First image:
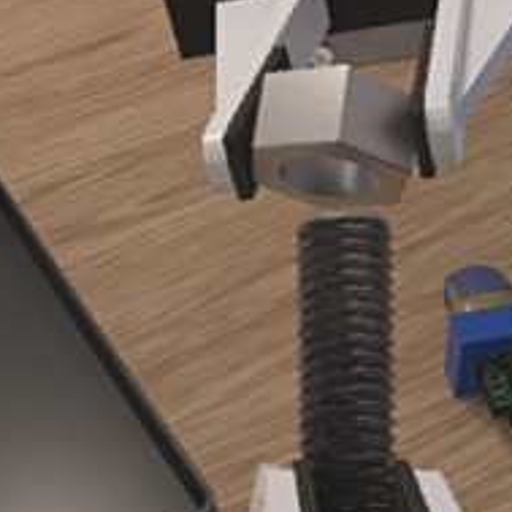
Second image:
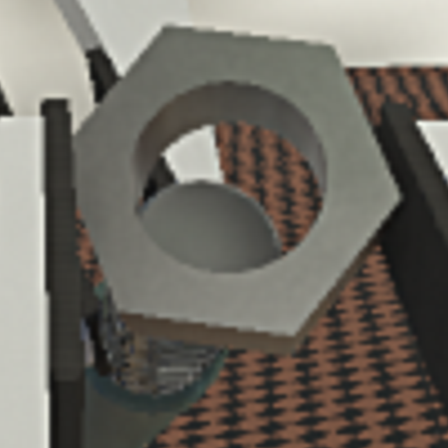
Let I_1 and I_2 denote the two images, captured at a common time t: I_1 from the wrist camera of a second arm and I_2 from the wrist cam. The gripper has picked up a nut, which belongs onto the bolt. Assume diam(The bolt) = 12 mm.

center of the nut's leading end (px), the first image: x=328, y=178
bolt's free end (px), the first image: x=343, y=227
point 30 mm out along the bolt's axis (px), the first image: x=337, y=23
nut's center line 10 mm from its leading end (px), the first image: x=338, y=106
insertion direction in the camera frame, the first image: [-0.02, 0.95, -0.31]
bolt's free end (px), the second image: x=203, y=255
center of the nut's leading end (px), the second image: x=231, y=210
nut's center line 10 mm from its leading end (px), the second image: x=228, y=176
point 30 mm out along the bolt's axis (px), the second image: x=265, y=155
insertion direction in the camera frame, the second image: [-0.03, 0.40, 0.92]
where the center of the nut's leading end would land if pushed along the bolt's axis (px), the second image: x=221, y=227
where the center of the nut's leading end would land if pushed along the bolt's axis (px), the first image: x=329, y=222
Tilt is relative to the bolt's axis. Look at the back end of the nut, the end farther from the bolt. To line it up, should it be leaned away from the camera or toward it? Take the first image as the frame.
Away
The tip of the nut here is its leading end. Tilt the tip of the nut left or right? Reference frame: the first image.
Right
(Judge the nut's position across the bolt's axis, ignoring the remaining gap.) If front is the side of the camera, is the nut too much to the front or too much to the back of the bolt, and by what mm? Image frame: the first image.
Too much to the front, 1.7 mm.
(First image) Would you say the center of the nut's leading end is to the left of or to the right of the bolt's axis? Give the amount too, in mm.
left, 1.8 mm
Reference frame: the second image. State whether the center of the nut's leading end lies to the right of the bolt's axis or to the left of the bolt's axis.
right
